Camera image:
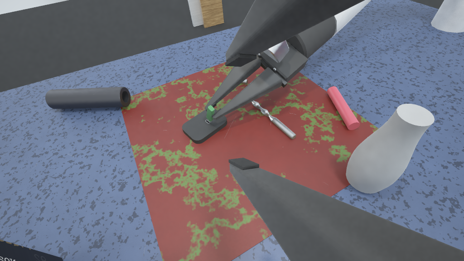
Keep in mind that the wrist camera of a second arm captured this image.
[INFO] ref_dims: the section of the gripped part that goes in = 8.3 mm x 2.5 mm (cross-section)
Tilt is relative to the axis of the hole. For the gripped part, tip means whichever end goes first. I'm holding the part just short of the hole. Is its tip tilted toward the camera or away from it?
Away from the camera.
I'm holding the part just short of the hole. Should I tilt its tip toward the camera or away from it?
Toward the camera.
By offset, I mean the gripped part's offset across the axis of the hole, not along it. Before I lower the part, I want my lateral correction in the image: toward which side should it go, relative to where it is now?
The left.
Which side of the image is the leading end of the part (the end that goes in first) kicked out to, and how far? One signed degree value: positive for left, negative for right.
9°
